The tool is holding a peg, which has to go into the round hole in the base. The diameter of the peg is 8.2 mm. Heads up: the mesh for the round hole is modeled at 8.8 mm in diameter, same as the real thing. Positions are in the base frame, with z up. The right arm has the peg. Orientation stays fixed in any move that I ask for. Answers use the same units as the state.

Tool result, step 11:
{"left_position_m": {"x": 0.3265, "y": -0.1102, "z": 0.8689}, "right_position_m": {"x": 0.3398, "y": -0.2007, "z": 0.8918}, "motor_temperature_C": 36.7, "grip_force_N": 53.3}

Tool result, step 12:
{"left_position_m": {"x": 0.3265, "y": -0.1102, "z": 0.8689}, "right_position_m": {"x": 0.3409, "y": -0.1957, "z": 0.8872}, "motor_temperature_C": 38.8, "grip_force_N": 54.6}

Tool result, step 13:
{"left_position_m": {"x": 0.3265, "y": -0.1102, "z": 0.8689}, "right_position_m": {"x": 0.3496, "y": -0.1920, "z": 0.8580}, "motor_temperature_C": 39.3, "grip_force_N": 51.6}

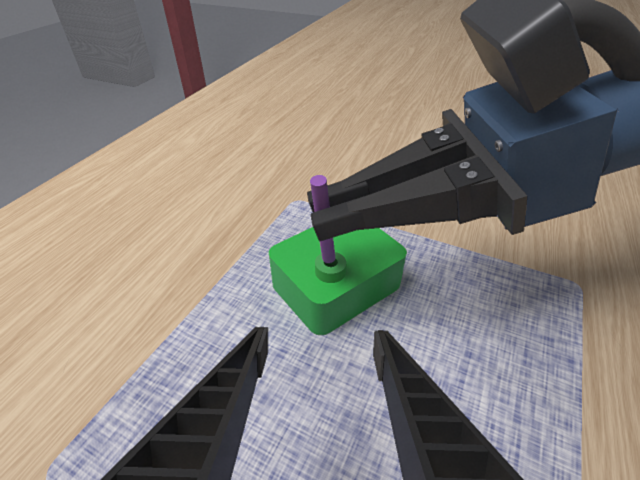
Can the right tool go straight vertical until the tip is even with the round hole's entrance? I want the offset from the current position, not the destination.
{"x": 0.0000, "y": 0.0000, "z": -0.0029}
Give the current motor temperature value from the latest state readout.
39.3 C
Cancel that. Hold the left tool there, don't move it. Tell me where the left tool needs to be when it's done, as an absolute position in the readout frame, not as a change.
{"x": 0.3265, "y": -0.1102, "z": 0.8689}
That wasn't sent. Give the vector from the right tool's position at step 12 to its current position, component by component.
{"x": 0.0087, "y": 0.0037, "z": -0.0292}
